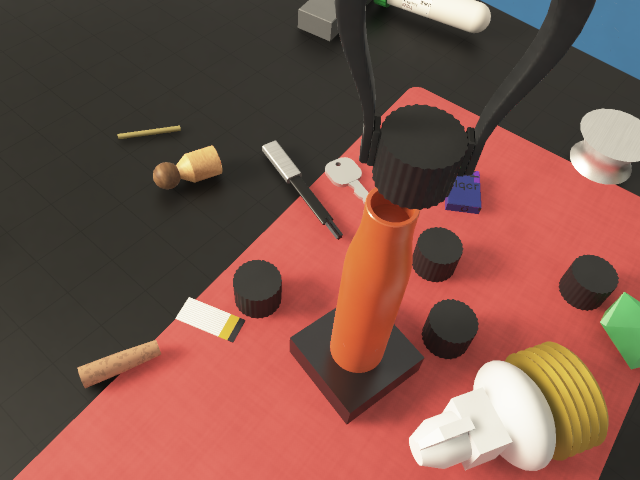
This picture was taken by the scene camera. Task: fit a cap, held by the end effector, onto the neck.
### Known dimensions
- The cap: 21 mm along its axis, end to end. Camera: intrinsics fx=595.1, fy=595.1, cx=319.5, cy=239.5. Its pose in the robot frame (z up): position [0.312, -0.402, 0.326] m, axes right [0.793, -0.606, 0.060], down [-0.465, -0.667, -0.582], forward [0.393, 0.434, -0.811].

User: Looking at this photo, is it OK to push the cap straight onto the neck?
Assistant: Not yet. Swing the cap's top 2° to the far side, pivoting on its lower end. Move the cap 4.3 mm left and 2.9 mm to the far side. Then push it straight on.

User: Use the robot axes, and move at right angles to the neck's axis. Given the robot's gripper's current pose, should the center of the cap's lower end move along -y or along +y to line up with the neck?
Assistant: +y

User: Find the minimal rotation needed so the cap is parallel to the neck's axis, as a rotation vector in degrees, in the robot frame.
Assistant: [-2, 1, 0]

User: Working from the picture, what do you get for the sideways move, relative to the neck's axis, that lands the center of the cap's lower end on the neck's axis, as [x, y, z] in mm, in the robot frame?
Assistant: [-0.2, 5.2, 0.0]
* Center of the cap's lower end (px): x=412, y=177
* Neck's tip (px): x=393, y=204
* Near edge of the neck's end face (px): x=387, y=224
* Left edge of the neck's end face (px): x=367, y=197
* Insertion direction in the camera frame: [-0.06, 0.58, 0.81]
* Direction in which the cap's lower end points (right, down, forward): [-0.06, 0.55, 0.83]
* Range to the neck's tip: 23.5 cm
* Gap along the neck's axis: 20.7 mm
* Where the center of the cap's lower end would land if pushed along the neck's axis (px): x=402, y=212
